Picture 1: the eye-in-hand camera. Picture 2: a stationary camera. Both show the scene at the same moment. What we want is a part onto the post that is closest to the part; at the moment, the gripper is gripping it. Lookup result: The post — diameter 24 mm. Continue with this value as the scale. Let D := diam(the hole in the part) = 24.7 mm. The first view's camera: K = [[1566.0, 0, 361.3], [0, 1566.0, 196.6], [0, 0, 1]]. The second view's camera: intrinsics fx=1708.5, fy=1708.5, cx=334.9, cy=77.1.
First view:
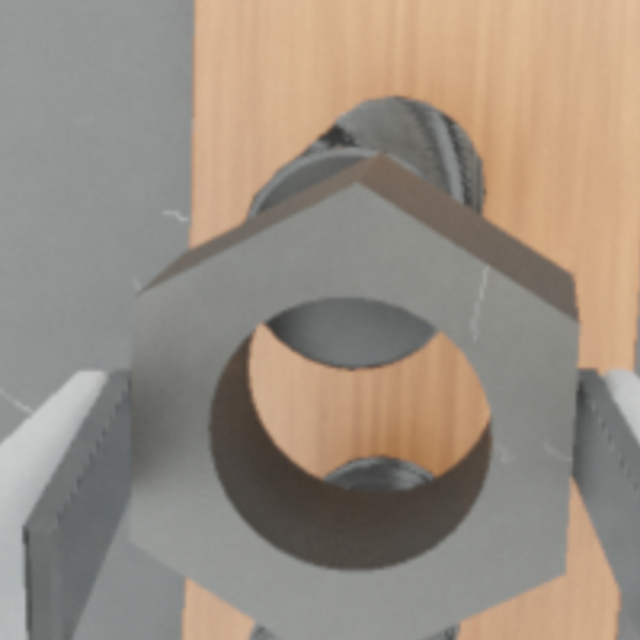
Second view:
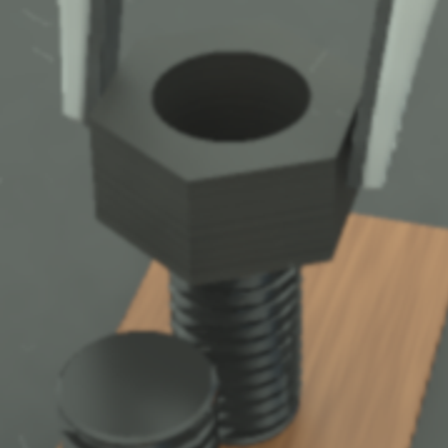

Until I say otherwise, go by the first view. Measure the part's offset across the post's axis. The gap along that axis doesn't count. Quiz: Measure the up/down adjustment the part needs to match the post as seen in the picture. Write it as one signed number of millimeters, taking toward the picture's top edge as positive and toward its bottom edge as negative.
+10.3 mm
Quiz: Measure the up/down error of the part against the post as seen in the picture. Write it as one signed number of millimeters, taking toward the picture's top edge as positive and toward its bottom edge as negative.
-10.3 mm
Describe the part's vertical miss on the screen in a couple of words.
Too far down
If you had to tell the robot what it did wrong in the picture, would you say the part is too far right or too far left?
I'd say it's too far right.
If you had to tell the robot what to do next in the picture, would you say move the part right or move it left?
I'd say move it left.
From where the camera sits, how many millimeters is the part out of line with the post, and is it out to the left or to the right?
2.6 mm, to the right
